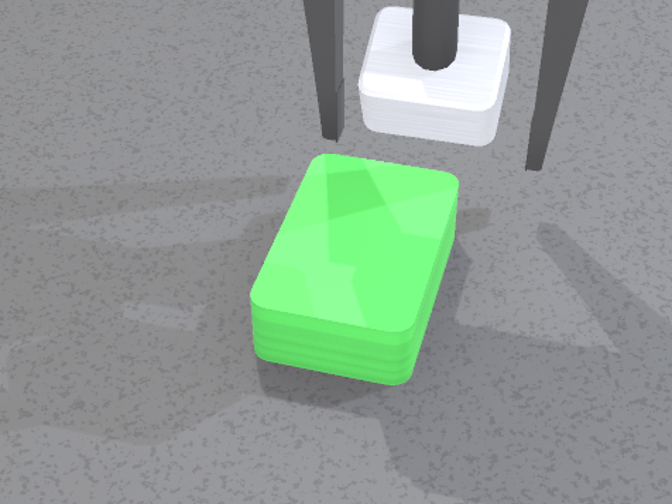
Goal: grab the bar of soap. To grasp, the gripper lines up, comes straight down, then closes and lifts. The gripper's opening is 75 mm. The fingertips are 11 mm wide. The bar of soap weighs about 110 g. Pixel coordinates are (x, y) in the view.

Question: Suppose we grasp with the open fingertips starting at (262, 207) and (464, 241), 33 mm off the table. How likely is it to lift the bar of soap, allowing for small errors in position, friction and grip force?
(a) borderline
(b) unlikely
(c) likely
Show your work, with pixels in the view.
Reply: Way in: clear.
Between the pads: nothing. They close 6 mm short of it.
Answer: b
